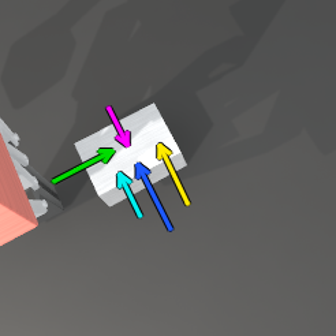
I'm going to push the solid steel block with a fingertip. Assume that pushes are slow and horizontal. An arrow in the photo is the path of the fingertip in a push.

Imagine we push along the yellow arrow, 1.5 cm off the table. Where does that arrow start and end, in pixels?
From (187, 203) to (159, 145)

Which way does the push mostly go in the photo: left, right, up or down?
up

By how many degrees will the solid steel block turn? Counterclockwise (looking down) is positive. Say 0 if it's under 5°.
29
